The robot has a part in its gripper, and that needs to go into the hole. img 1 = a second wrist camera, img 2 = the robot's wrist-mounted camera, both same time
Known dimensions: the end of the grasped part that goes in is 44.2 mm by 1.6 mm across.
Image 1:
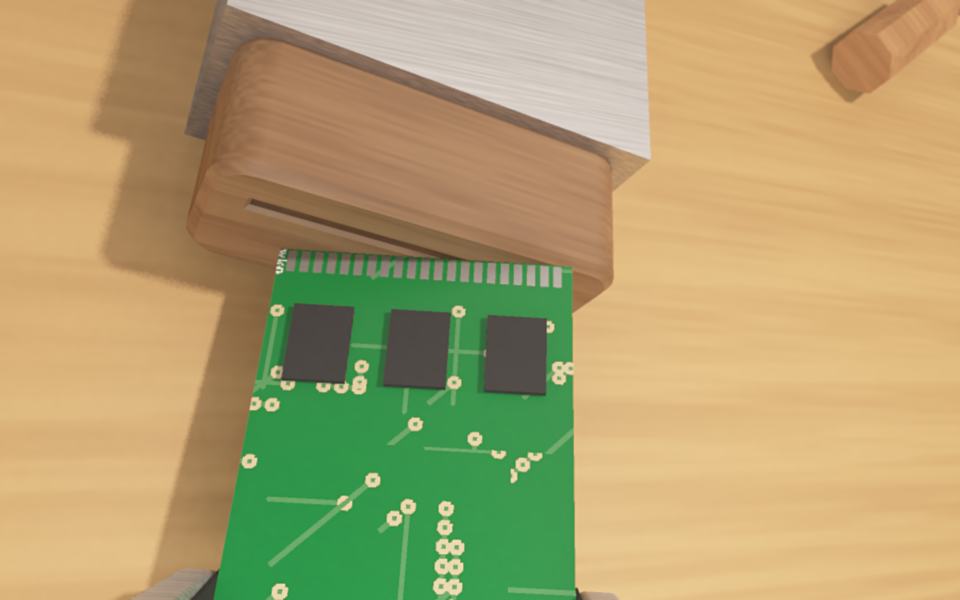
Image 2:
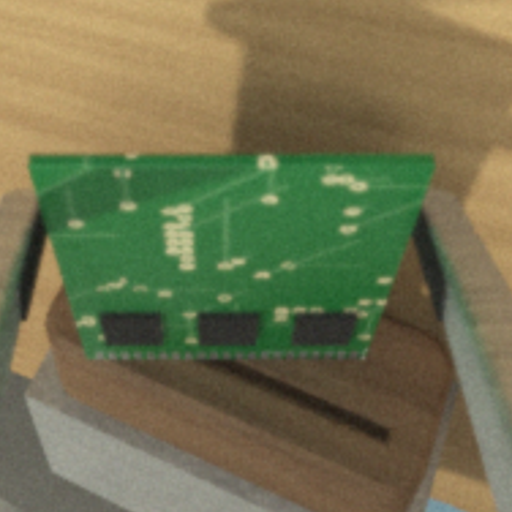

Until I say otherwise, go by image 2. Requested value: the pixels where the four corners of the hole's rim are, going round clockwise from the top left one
(128, 312), (390, 427), (386, 440), (122, 324)
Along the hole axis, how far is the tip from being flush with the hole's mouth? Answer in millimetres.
0.3 mm
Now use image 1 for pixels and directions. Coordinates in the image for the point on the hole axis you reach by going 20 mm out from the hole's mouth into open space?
(386, 370)
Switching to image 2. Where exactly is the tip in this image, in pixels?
(225, 354)
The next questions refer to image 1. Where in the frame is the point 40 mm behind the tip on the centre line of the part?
(404, 517)
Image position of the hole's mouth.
(399, 246)
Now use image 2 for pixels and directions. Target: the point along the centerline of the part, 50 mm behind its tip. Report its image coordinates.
(229, 223)
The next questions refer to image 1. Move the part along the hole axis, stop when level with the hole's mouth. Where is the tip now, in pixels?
(427, 257)
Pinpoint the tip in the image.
(427, 259)
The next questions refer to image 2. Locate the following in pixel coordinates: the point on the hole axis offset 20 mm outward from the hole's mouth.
(256, 321)
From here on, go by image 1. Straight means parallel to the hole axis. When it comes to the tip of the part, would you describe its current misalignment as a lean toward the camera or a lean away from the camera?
Away
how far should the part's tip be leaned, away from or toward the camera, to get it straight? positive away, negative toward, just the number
-4°
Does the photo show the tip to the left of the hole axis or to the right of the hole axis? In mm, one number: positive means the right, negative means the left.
4.3
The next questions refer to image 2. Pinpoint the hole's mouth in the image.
(252, 374)
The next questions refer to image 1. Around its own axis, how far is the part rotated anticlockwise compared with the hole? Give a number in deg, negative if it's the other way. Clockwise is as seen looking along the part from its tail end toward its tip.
24
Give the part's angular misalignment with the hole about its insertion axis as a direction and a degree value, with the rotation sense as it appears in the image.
anticlockwise 24 deg
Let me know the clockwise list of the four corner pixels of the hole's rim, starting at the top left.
(252, 200), (533, 281), (526, 286), (248, 208)
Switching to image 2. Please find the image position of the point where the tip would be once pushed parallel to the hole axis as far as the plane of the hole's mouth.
(225, 355)
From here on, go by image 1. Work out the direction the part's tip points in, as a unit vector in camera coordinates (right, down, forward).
[0.04, -0.86, 0.51]
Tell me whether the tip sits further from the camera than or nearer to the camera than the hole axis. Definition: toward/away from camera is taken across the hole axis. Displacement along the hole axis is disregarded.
further
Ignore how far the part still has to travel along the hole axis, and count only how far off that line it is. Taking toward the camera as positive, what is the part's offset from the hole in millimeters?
-2.6 mm
